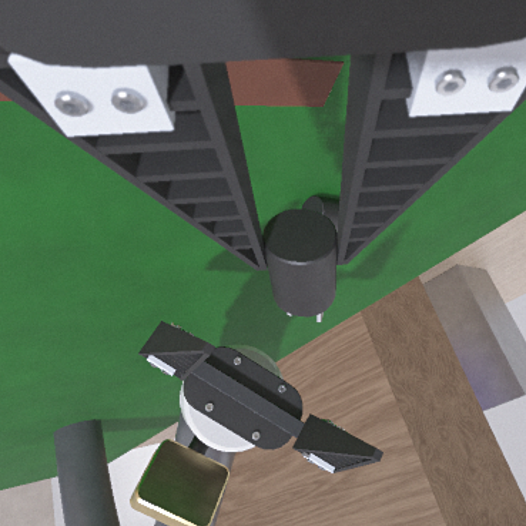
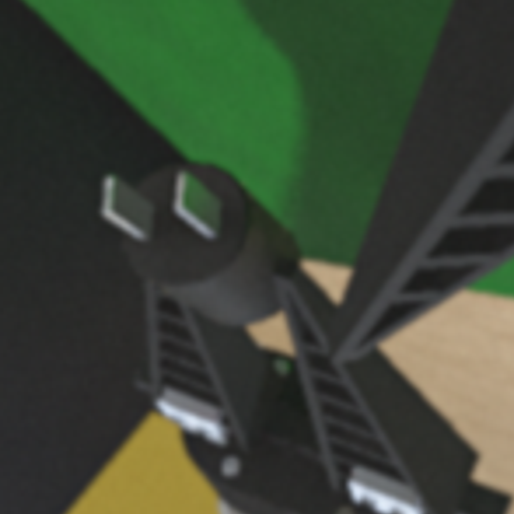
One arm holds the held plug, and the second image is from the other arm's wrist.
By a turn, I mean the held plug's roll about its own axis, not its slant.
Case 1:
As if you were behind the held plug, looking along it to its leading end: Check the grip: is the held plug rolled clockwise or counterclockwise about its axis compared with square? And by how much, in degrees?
Clockwise, 19°
